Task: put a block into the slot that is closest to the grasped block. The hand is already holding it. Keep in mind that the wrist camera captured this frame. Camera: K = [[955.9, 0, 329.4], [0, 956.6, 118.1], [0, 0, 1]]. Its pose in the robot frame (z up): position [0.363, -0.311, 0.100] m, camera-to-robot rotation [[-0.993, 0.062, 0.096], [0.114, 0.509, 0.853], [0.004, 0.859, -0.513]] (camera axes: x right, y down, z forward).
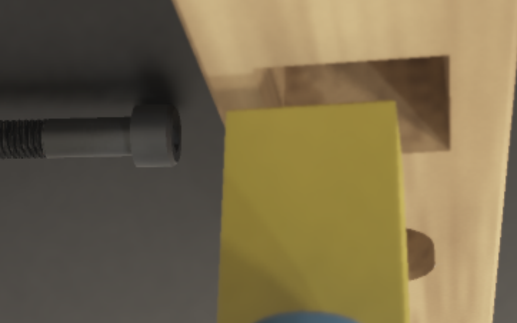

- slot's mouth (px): (358, 112)
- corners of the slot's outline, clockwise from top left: (252, 68), (449, 54), (450, 151), (282, 160)
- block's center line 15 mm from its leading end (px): (321, 254)
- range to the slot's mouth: 12.4 cm
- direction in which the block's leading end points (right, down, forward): [-0.01, -0.89, 0.45]
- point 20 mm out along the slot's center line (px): (362, 256)
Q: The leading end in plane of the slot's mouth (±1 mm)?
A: no
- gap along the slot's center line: 5.3 mm
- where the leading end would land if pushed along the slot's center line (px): (320, 103)
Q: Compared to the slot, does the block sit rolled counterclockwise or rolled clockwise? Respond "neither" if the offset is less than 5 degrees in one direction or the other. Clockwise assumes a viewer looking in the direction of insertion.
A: neither
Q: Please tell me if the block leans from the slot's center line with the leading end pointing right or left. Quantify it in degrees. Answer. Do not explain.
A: 0 degrees
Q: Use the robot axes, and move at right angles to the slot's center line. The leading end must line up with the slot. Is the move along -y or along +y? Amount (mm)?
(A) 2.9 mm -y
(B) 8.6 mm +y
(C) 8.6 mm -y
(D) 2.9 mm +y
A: D
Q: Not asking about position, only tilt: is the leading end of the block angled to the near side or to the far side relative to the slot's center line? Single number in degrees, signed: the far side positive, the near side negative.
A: -4
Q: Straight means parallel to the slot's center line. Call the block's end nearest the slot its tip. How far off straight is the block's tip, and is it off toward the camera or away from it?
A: 4°, toward the camera
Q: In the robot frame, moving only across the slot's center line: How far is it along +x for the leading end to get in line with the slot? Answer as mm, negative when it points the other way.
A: -4.6
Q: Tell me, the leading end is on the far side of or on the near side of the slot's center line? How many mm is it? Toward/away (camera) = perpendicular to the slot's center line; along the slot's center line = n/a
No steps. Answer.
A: near side, 2.4 mm
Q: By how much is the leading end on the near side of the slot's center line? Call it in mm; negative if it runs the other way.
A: 2.4
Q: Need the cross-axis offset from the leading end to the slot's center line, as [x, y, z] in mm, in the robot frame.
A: [-4.6, 2.9, 0.0]
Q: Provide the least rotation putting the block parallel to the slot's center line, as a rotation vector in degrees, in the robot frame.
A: [4, 0, 0]
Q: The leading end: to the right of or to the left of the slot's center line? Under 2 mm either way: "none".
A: left
